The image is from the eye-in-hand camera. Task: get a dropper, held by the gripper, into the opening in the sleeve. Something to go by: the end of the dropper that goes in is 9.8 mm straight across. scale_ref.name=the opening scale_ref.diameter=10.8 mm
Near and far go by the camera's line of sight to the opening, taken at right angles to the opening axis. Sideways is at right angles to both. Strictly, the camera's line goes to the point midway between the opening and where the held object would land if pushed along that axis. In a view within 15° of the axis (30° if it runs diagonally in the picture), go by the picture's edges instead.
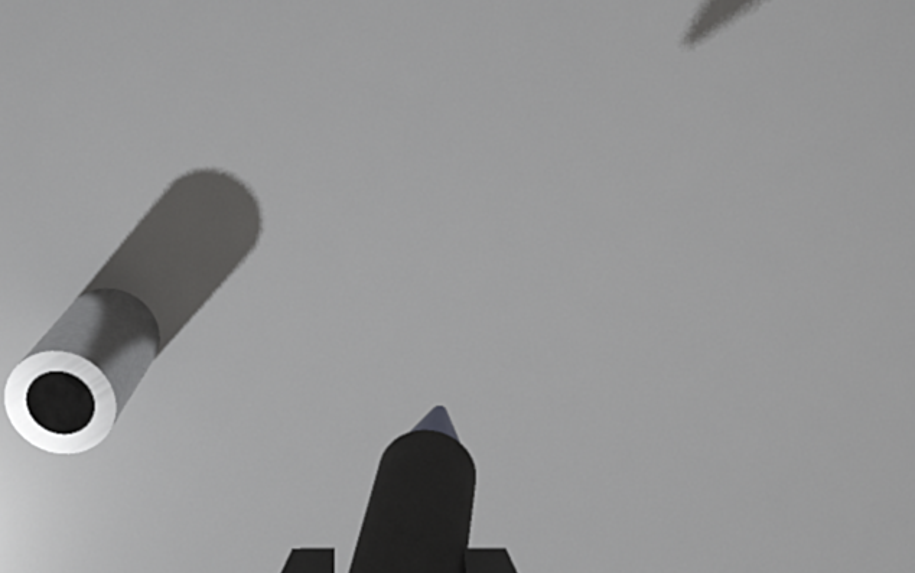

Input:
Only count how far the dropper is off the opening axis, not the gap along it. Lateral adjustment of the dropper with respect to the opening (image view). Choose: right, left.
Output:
Left

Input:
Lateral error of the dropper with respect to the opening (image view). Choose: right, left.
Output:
Right

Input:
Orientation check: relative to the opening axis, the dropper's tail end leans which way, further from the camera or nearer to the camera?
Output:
further

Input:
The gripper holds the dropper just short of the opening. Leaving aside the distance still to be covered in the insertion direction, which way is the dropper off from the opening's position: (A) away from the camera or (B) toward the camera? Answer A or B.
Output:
B

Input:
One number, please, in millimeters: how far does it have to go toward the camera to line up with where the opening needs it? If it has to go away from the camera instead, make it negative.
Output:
-33 mm

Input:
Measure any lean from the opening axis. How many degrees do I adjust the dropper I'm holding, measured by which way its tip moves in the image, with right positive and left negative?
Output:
-3.5°

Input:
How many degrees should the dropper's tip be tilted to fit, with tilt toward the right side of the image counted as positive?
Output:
-3.5°

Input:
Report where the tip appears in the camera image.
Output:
(439, 412)

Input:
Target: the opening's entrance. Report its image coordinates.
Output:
(60, 403)

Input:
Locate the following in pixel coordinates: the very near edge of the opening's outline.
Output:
(71, 373)

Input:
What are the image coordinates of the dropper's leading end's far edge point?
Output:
(436, 418)

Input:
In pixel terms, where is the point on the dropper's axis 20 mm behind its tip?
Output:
(424, 490)

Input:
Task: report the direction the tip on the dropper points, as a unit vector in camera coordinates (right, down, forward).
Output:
[0.11, -0.29, 0.95]

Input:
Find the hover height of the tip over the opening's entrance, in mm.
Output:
23

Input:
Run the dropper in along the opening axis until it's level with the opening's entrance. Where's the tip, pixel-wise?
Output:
(443, 341)
